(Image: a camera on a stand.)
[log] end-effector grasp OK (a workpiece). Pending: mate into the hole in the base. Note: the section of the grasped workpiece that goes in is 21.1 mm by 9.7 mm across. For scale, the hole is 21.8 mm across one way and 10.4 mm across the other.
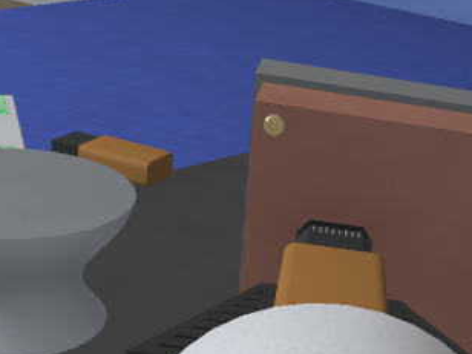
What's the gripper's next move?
It's lined up and straight, so push it straight in.
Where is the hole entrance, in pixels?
[334, 240]
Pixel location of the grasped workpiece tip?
[334, 244]
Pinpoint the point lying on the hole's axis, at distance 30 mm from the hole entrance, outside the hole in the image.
[332, 286]
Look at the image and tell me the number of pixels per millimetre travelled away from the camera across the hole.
3.2
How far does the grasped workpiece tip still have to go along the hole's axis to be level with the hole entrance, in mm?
2.9 mm
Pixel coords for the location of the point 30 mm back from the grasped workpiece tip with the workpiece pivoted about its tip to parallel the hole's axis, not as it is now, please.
[332, 292]
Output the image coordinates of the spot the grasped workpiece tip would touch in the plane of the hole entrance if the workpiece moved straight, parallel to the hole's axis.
[334, 240]
